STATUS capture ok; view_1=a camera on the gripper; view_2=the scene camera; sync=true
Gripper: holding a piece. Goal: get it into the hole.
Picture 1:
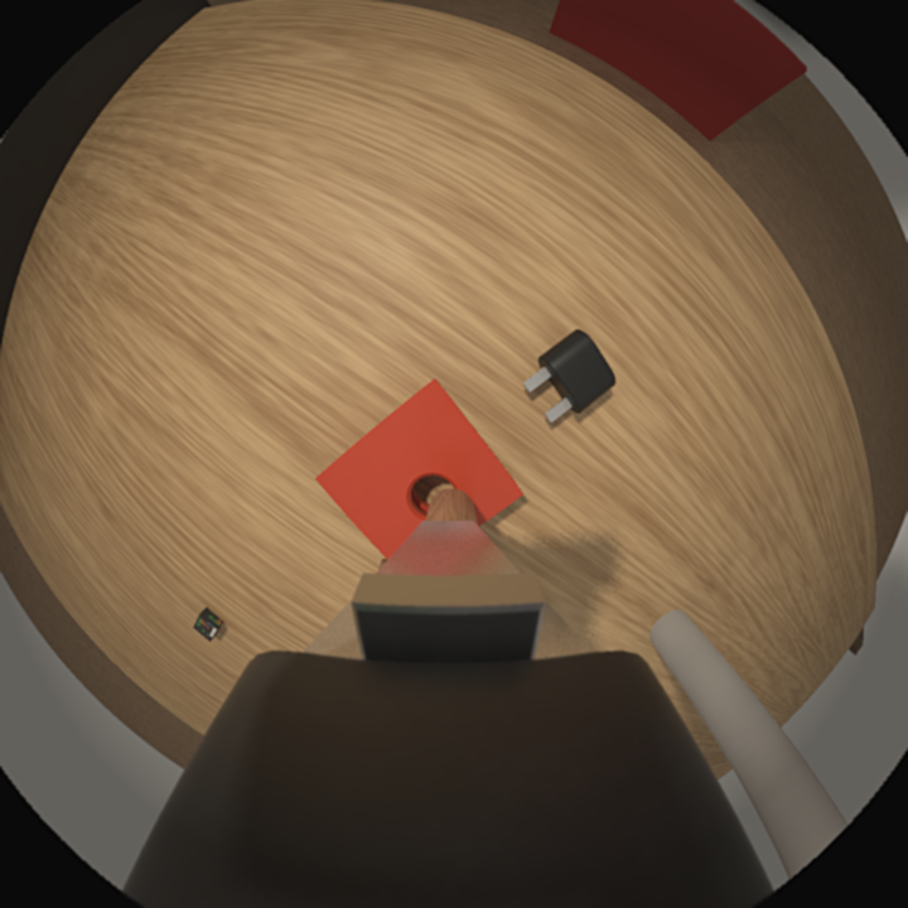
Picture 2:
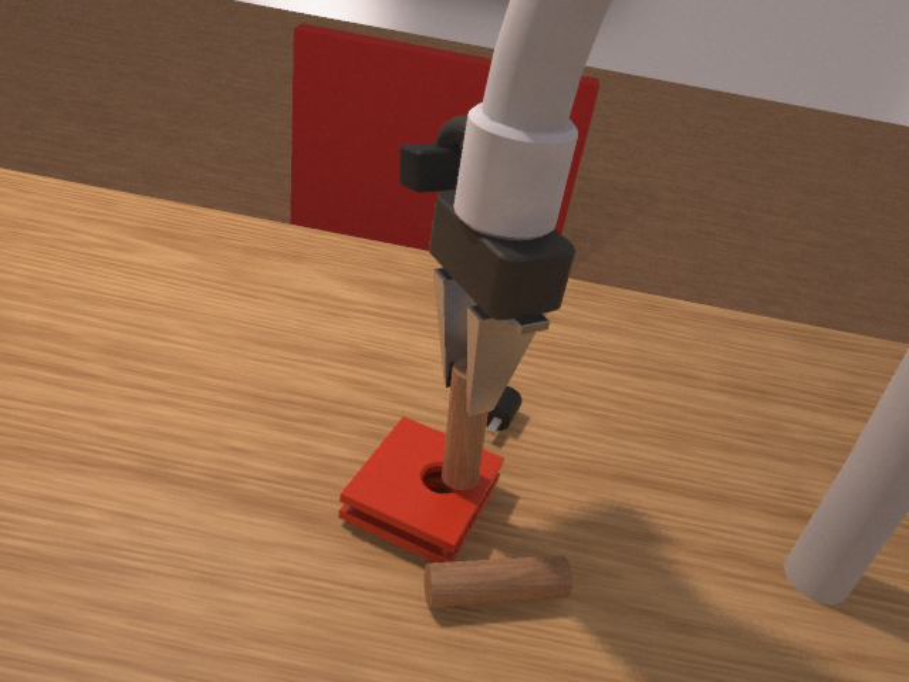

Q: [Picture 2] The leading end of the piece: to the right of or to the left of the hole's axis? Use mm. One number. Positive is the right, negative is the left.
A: 12.1
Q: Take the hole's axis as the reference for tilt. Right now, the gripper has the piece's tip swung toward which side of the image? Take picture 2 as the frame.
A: Right
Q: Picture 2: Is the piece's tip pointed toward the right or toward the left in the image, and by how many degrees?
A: Toward the right, 4°
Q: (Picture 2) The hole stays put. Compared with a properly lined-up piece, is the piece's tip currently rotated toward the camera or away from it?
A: The tip is rotated 3° toward the camera.
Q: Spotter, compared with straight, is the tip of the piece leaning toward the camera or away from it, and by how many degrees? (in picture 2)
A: Toward the camera, 3°
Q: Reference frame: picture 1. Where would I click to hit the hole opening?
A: (432, 497)
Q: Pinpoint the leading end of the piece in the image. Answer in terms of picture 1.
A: (451, 510)
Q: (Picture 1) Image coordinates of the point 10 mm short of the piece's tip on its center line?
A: (451, 516)
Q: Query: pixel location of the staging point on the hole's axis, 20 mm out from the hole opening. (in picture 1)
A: (431, 511)
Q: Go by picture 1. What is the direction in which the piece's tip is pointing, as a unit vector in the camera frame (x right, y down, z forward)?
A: [0.02, -0.13, 0.99]
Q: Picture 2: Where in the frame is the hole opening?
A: (441, 477)
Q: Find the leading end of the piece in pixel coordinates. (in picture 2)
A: (460, 477)
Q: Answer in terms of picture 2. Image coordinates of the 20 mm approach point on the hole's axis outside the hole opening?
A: (445, 455)
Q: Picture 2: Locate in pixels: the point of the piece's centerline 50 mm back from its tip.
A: (467, 417)
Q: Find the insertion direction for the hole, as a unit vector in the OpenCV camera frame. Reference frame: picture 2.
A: [-0.15, 0.81, 0.57]
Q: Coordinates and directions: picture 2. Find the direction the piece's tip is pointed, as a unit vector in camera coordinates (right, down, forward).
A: [-0.09, 0.85, 0.52]
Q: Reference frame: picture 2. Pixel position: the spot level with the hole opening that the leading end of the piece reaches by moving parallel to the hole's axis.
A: (459, 480)
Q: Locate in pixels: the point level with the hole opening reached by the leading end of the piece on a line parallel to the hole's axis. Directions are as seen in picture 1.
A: (451, 508)
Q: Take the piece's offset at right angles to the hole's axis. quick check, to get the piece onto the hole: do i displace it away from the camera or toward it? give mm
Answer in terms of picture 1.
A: toward the camera, 5.8 mm
